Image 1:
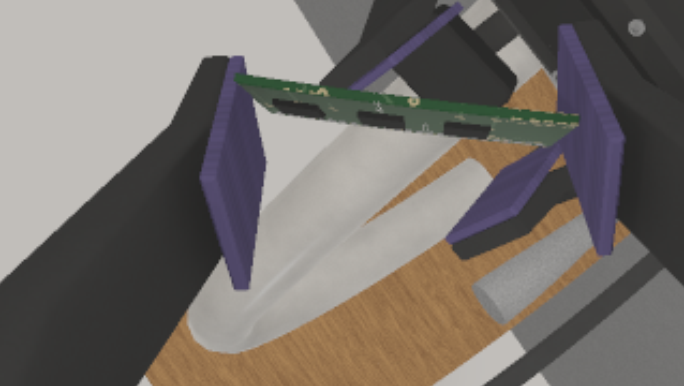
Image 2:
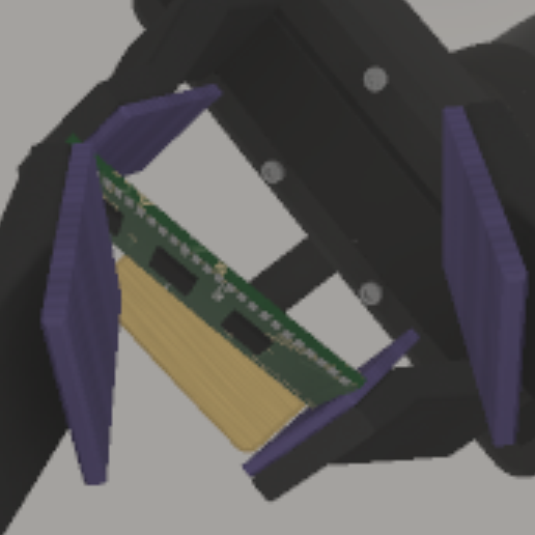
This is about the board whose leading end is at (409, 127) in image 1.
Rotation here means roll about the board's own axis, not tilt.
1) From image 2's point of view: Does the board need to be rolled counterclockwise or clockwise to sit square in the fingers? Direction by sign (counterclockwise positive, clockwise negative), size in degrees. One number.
-13
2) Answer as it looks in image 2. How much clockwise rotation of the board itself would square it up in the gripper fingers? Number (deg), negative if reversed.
13
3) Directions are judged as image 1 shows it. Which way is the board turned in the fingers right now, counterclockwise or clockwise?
Clockwise
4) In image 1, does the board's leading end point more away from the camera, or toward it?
Away
